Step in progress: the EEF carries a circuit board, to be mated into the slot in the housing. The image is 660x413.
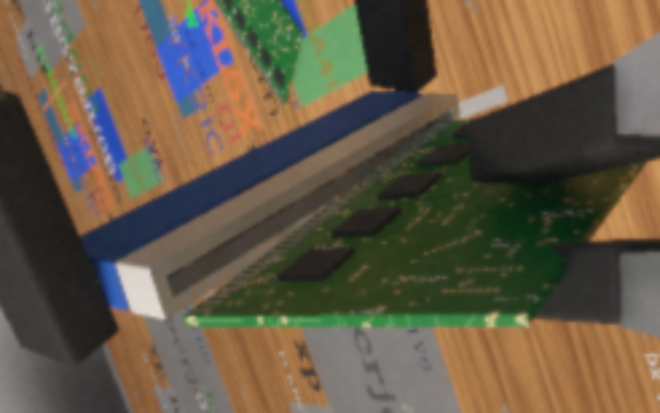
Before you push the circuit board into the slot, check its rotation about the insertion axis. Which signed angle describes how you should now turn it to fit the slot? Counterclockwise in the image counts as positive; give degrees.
-1.6°

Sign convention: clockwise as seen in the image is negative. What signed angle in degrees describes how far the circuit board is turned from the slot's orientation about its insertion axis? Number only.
1.6

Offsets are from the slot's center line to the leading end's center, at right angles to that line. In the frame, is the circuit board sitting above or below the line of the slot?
Below

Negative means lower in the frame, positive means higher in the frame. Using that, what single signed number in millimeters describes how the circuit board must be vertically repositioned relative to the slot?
+3.2 mm

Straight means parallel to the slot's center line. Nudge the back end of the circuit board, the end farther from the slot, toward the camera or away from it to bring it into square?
Toward the camera

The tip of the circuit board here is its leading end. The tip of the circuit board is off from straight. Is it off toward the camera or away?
toward

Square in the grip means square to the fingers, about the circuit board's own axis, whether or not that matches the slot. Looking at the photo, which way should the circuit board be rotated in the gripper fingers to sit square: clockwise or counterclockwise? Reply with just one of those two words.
clockwise

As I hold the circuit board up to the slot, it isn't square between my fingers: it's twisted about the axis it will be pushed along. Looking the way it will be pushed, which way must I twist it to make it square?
Clockwise

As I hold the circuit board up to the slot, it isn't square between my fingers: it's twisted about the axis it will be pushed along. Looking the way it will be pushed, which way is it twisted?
Counterclockwise

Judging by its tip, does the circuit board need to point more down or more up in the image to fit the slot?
up

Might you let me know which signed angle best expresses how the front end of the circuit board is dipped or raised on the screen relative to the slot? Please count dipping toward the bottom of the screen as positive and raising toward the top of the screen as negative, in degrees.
+8.6°

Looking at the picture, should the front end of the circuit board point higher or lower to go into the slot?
higher

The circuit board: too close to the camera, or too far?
Too close

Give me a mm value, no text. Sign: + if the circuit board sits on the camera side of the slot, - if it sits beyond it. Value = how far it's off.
6.5

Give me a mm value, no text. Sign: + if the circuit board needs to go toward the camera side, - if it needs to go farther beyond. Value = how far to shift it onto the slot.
-6.5
